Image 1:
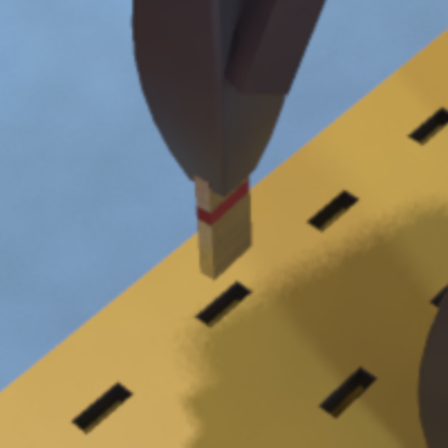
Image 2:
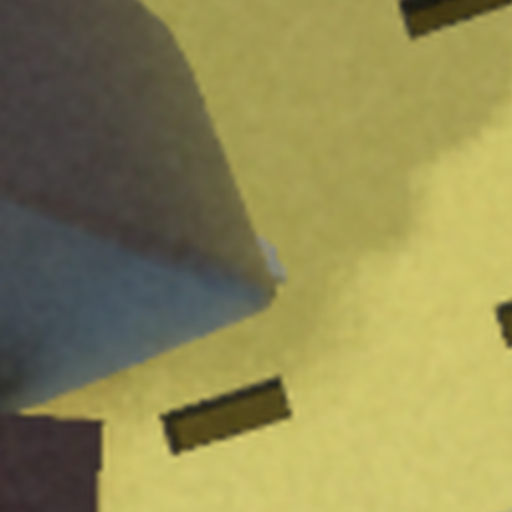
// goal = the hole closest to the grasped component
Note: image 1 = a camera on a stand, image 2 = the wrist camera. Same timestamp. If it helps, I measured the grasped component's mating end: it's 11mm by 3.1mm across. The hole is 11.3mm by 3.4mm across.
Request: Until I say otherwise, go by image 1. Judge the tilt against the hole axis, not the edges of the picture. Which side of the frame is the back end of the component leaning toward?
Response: Left
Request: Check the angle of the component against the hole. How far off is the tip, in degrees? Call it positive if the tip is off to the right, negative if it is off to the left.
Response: +2°
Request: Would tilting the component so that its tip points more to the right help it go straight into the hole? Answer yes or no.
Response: no
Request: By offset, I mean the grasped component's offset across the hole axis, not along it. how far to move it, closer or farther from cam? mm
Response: farther, 9.1 mm
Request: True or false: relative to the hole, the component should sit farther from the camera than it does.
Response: True
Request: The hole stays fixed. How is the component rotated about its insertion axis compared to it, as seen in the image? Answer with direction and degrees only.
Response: counterclockwise 4 degrees
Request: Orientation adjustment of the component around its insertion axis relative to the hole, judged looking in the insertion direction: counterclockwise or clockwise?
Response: clockwise
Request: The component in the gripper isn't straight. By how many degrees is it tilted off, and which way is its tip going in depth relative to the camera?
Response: 3°, tip toward the camera
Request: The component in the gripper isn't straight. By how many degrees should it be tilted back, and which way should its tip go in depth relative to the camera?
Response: 3°, tip away from the camera
